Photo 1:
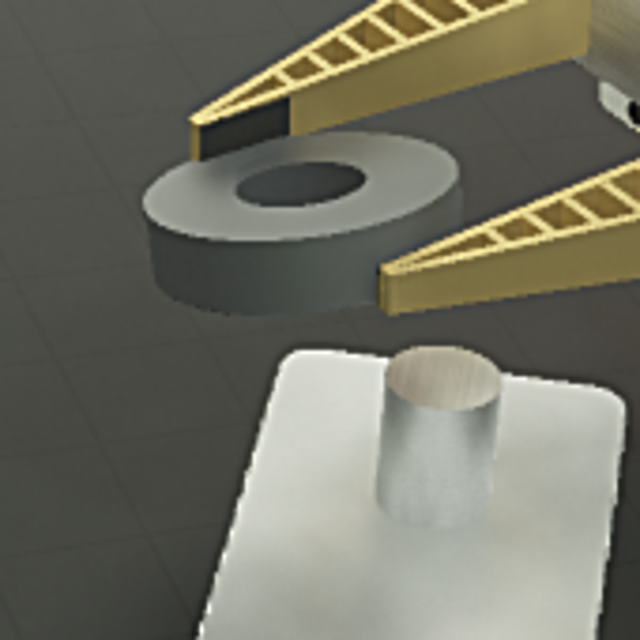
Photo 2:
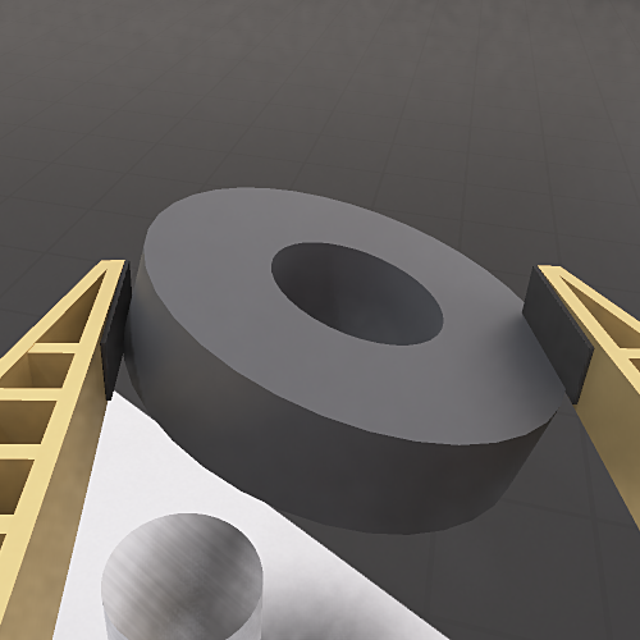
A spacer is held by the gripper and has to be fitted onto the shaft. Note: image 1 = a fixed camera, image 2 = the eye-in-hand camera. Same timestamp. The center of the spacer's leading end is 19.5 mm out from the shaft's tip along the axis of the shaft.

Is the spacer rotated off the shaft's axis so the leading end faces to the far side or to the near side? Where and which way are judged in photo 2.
Near side

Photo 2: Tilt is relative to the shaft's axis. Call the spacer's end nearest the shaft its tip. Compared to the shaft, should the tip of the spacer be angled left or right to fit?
Right.

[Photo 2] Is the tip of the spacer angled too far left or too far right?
Too far left

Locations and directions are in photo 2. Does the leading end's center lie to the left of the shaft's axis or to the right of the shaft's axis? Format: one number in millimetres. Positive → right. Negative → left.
17.4

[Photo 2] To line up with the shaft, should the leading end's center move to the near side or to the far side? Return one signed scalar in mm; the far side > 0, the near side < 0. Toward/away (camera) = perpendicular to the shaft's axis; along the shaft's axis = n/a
-17.6
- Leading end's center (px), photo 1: [309, 257]
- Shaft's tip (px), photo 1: [443, 377]
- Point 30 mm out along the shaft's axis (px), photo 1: [458, 227]
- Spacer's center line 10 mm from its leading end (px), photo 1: [303, 202]
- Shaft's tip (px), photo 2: [182, 576]
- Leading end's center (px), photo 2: [323, 372]
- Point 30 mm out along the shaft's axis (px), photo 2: [173, 397]
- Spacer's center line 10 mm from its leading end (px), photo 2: [349, 310]
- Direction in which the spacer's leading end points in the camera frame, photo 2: [-0.28, 0.82, 0.50]
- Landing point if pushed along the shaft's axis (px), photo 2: [314, 475]
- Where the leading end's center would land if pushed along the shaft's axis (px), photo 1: [302, 354]

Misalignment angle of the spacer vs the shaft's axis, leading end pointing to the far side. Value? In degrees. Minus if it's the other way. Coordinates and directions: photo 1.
-10

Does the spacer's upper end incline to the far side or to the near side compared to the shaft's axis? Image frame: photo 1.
Far side
